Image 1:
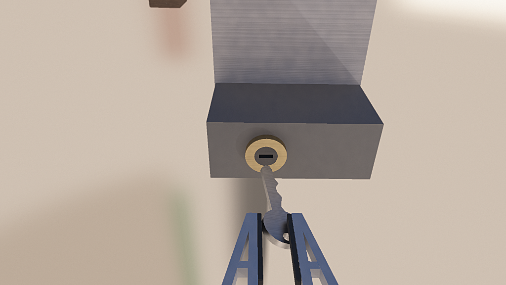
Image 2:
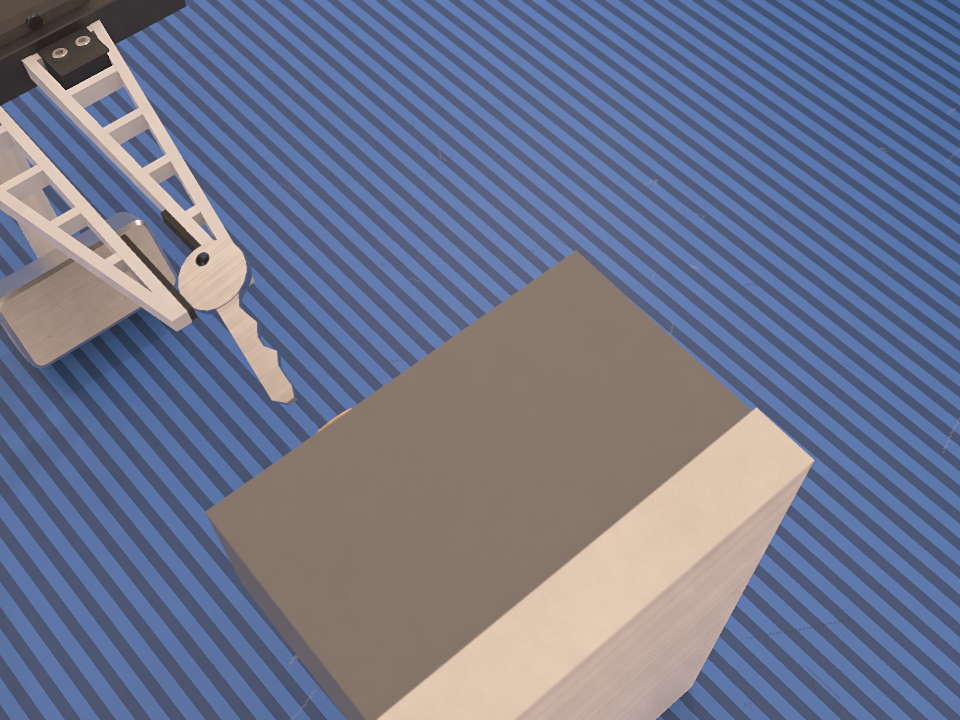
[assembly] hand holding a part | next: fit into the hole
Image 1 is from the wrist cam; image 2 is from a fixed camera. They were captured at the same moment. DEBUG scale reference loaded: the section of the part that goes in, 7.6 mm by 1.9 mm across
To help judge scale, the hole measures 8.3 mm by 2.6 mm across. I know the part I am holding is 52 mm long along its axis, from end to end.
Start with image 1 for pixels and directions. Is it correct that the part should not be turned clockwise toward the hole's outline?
Yes
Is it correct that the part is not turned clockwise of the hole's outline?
No
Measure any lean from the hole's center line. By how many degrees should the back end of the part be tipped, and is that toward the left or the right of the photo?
7.9°, toward the left.
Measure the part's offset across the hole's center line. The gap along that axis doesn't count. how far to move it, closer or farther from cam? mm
farther, 7.5 mm
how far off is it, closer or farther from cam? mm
closer, 7.5 mm
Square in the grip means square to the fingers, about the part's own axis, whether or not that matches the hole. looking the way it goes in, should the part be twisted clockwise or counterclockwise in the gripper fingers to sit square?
counterclockwise
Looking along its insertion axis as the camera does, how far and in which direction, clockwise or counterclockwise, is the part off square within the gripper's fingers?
It's 19.7° clockwise off square in the fingers.
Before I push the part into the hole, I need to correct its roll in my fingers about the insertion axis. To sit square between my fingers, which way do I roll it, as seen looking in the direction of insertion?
Counterclockwise
